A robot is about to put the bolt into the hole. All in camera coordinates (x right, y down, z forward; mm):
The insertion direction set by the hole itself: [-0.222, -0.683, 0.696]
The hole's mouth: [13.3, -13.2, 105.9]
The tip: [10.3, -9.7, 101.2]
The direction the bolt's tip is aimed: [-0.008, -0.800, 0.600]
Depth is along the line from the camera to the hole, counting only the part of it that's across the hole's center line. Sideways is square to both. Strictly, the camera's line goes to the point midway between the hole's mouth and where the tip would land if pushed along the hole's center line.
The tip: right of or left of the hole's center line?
Left
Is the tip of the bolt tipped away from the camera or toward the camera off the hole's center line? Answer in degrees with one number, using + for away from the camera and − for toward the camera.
-3
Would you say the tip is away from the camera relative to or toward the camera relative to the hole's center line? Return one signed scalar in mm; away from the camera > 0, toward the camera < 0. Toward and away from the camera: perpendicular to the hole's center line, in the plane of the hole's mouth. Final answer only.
-2
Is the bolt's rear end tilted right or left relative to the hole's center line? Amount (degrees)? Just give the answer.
Left, 15°
